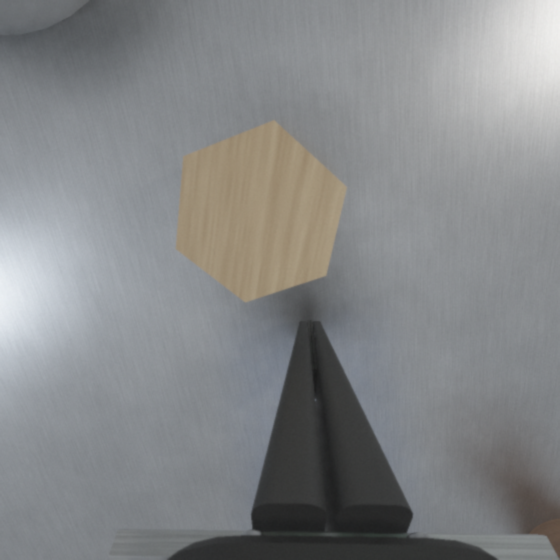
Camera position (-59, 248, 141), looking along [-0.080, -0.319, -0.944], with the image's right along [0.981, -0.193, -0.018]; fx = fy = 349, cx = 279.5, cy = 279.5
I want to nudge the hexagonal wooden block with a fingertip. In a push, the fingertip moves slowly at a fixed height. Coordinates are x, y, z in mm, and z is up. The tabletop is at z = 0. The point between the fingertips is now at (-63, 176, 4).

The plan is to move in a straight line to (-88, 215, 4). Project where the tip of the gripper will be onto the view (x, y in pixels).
(230, 259)

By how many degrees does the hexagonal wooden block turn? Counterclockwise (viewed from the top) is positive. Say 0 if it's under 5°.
-28

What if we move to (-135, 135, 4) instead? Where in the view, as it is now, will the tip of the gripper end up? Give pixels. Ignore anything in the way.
(177, 430)

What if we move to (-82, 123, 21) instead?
(288, 461)
